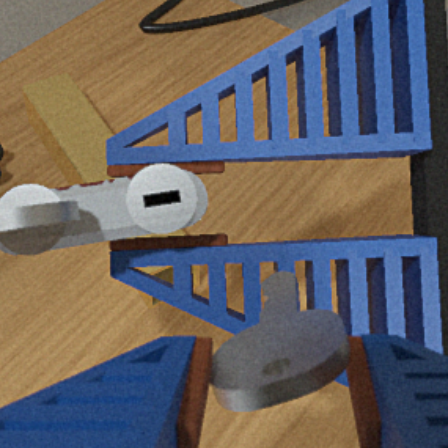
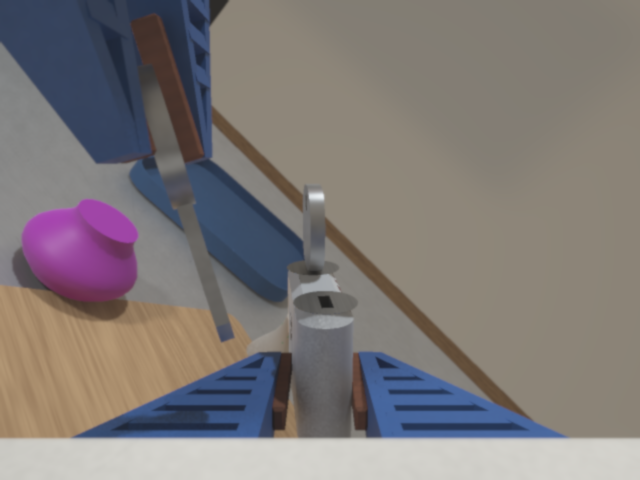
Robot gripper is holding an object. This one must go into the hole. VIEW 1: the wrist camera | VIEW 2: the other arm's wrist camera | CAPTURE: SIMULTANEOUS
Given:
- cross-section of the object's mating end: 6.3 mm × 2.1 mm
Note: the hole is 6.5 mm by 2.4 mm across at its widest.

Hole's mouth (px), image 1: (161, 198)
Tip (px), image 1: (279, 277)
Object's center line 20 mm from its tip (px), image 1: (279, 325)
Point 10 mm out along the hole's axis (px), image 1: (157, 197)
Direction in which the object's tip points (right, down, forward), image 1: [-0.02, -0.22, 0.97]
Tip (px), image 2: (227, 338)
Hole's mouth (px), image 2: (325, 301)
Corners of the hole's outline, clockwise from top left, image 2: (317, 296), (329, 295), (334, 308), (321, 308)
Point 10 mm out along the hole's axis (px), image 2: (325, 250)
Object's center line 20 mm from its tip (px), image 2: (185, 209)
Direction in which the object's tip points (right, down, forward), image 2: [0.27, 0.95, 0.13]
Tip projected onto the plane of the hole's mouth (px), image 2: (228, 349)
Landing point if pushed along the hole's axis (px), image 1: (278, 277)
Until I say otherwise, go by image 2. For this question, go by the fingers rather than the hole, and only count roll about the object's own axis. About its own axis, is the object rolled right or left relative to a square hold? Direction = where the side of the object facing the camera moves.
Right
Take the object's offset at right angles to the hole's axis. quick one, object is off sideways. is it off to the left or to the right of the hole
to the left
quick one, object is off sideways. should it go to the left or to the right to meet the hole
to the right
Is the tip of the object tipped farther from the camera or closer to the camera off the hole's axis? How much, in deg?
7° closer
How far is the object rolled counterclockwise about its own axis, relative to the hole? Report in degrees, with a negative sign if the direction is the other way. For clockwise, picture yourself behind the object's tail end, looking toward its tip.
10
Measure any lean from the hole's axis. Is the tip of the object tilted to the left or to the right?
The tip is tilted to the right.
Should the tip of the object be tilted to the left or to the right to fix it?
The tip should be tilted to the left.
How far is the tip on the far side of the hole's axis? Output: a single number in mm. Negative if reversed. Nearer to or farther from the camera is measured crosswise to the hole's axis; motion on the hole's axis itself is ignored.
-18.7
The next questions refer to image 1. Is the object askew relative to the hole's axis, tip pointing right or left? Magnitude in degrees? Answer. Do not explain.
5° right
